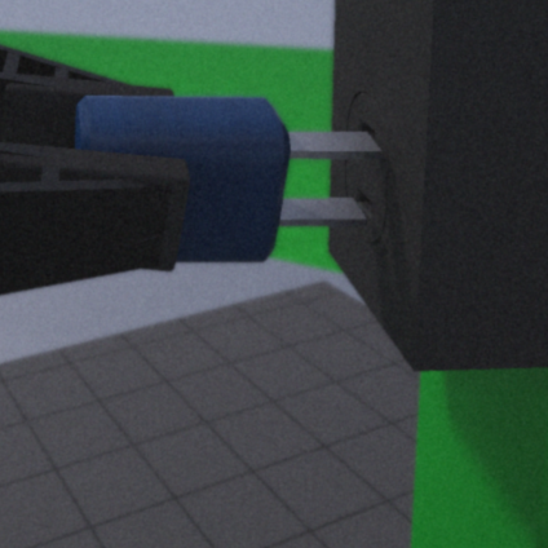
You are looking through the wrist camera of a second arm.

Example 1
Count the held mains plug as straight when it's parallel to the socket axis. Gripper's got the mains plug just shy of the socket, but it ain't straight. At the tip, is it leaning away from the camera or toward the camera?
Away
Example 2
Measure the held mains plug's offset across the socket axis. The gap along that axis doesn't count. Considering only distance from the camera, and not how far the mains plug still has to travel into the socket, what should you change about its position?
Move it farther from the camera
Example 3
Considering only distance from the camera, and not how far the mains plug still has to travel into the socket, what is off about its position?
It is too close to the camera
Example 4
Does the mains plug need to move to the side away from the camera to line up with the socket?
Yes
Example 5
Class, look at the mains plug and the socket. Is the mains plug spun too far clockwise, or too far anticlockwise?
clockwise
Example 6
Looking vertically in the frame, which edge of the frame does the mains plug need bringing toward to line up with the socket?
The top edge
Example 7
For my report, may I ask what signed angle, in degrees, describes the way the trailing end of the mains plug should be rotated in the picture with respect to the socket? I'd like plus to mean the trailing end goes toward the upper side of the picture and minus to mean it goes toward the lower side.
-2°
